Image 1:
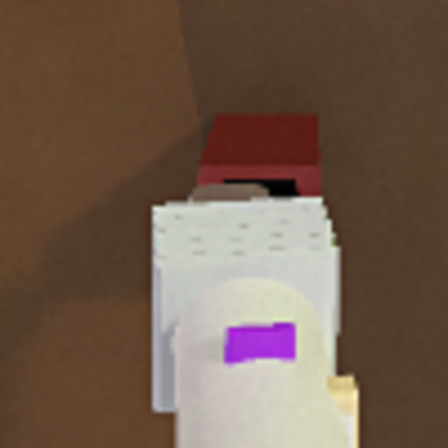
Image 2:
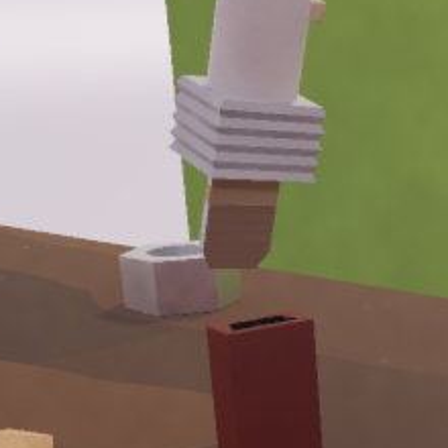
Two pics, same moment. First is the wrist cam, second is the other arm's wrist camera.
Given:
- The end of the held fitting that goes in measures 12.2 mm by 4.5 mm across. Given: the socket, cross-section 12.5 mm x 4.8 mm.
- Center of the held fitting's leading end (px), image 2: [228, 265]
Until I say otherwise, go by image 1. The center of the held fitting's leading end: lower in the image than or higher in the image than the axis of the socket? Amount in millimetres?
Higher, 3 mm
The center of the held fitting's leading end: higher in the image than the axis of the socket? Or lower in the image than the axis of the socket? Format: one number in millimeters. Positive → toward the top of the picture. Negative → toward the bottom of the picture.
3
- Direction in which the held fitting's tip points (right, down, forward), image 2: [-0.20, 0.88, 0.43]
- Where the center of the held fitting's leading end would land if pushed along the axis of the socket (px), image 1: [231, 176]
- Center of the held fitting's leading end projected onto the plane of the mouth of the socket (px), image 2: [233, 322]
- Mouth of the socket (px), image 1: [259, 197]
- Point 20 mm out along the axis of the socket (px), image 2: [250, 203]
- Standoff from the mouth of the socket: 10 mm
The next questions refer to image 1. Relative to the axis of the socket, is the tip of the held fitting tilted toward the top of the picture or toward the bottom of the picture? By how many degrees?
Up, 12.6°
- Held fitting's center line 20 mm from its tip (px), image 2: [244, 147]
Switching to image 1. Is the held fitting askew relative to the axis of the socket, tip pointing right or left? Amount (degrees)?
Left, 7.8°
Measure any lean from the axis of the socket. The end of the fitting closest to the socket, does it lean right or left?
It leans left.
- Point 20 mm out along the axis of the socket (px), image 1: [252, 244]
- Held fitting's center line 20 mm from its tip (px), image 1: [240, 285]
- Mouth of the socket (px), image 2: [260, 322]
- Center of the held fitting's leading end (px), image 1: [226, 195]
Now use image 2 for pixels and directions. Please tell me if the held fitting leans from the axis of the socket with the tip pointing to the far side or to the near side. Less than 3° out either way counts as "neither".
Far side
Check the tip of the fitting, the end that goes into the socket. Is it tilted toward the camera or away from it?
Away from it
